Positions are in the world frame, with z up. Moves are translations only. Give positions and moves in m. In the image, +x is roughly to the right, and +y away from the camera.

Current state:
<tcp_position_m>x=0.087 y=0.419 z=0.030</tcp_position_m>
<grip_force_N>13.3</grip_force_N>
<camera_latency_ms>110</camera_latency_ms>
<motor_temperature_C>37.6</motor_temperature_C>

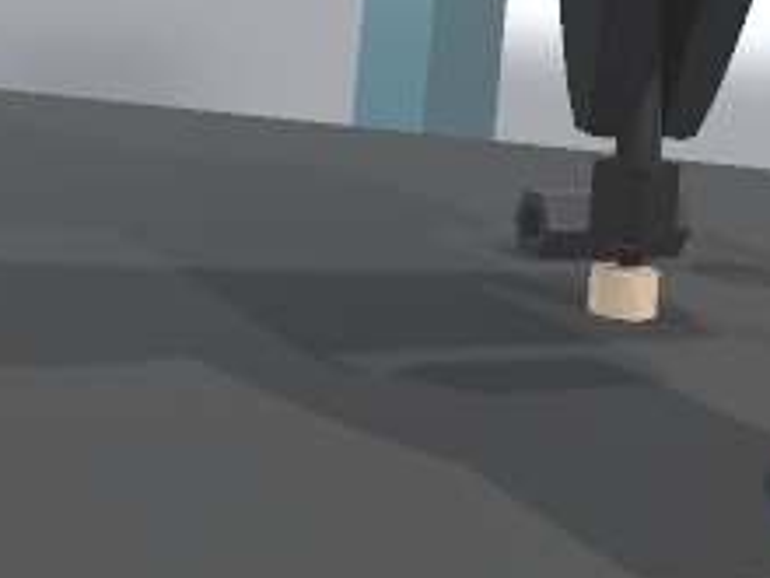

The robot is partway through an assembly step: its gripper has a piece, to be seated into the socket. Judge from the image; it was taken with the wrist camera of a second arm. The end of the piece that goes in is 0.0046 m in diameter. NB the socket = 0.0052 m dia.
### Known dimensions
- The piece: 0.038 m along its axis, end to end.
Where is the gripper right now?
x=0.087 y=0.419 z=0.030
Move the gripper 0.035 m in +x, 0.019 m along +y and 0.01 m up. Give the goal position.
x=0.122 y=0.438 z=0.040
